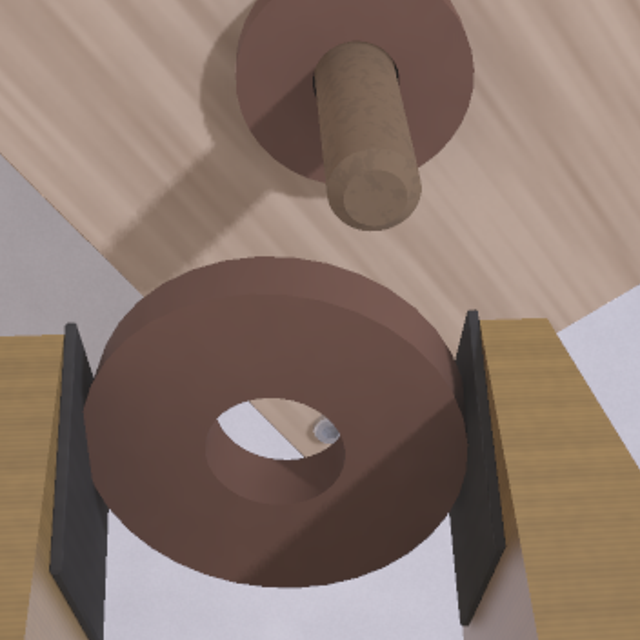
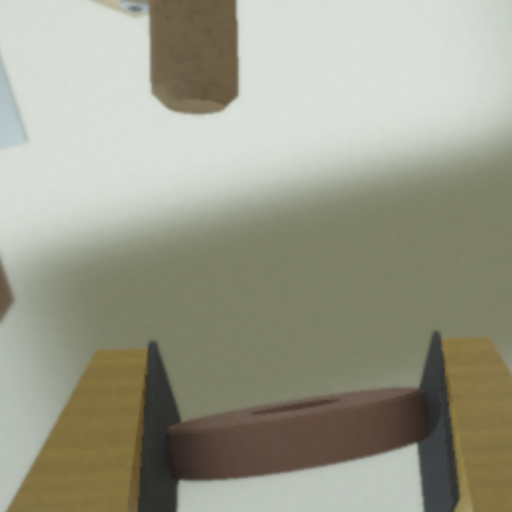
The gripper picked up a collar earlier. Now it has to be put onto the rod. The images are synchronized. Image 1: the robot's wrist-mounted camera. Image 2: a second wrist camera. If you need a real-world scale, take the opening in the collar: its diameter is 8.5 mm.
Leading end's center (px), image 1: (281, 408)
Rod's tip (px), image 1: (375, 198)
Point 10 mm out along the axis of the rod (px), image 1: (386, 263)
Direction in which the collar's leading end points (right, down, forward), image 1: [0.01, -0.54, 0.84]
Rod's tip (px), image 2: (195, 107)
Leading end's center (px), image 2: (296, 406)
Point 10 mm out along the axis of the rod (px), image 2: (198, 216)
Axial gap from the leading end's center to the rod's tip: 27.5 mm
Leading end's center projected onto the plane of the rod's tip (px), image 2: (287, 108)
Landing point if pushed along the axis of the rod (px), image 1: (274, 195)
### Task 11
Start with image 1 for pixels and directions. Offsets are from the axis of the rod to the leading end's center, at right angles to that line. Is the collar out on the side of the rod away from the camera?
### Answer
No
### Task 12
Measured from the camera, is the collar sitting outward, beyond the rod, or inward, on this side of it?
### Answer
Inward
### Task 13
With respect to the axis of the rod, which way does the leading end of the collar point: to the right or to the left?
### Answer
Right
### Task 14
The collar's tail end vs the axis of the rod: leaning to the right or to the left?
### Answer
Left
